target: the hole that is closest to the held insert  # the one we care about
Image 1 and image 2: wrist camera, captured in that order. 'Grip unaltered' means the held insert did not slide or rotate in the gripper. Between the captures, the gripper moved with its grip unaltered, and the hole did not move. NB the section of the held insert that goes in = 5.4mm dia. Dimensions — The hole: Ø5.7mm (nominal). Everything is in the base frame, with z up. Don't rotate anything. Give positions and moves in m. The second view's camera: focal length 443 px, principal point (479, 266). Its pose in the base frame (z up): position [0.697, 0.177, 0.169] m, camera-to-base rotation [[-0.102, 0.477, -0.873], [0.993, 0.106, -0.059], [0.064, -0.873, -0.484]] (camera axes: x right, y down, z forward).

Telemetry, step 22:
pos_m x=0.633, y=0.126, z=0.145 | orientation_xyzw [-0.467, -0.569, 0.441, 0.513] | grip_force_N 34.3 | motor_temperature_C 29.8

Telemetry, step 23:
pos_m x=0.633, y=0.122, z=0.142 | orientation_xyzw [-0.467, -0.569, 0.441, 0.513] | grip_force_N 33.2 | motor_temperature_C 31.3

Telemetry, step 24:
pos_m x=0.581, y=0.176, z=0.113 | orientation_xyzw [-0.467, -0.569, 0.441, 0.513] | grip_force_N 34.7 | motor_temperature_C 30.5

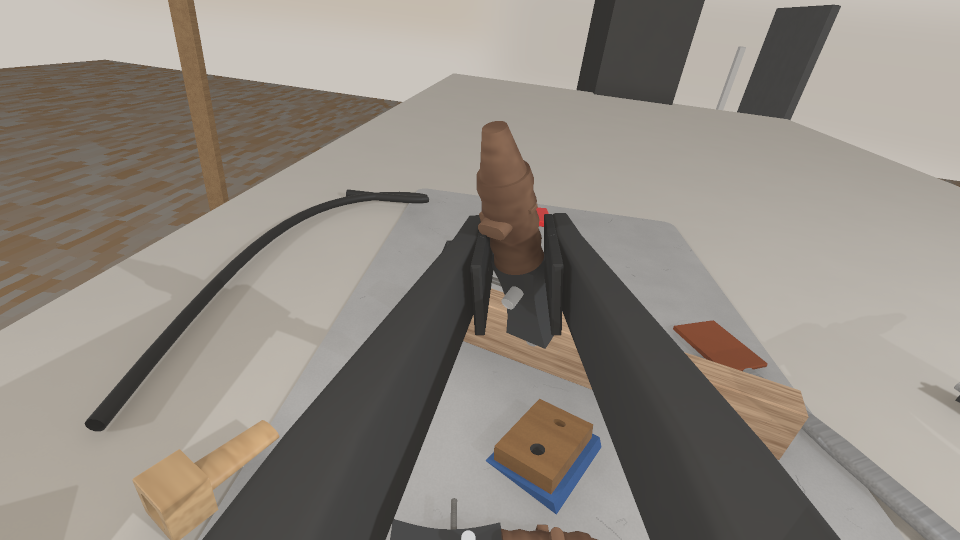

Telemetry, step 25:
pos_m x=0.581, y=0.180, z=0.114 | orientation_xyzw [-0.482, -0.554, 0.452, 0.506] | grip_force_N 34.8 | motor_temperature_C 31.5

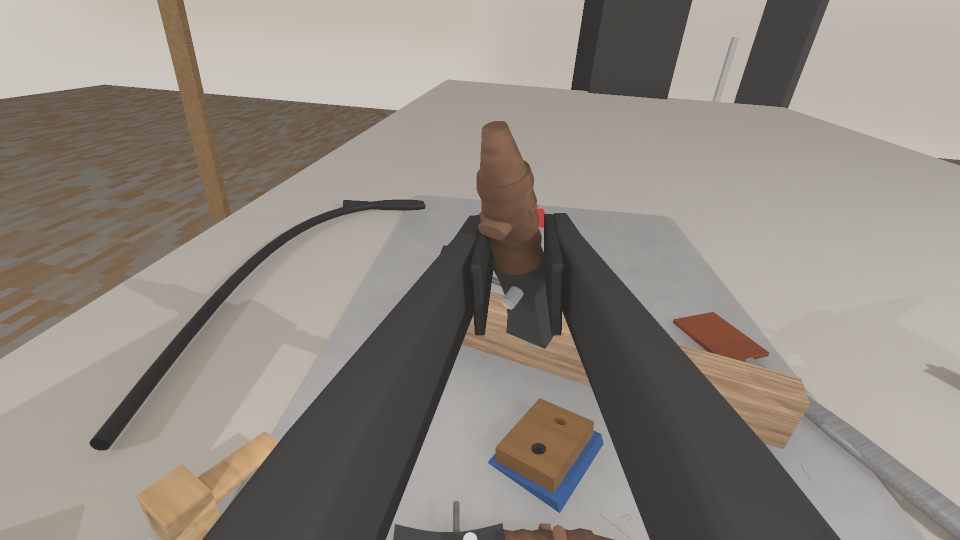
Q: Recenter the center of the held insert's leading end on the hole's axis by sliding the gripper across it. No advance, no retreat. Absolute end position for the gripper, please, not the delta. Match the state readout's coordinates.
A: x=0.583, y=0.182, z=0.114

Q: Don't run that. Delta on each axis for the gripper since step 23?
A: x=-0.052, y=0.058, z=-0.028
